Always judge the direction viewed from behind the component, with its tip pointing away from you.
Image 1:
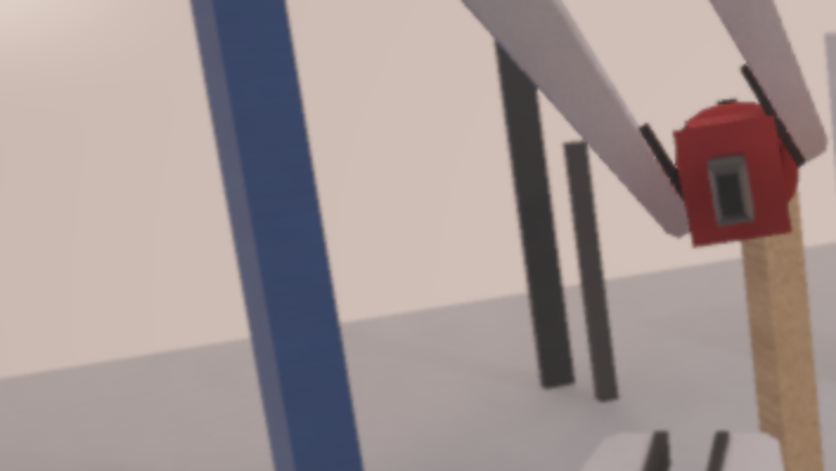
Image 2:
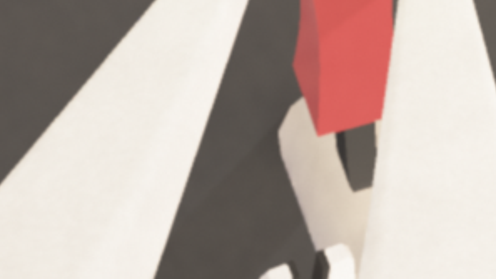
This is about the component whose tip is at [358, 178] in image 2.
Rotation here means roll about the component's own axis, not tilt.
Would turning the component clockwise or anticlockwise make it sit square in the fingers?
clockwise
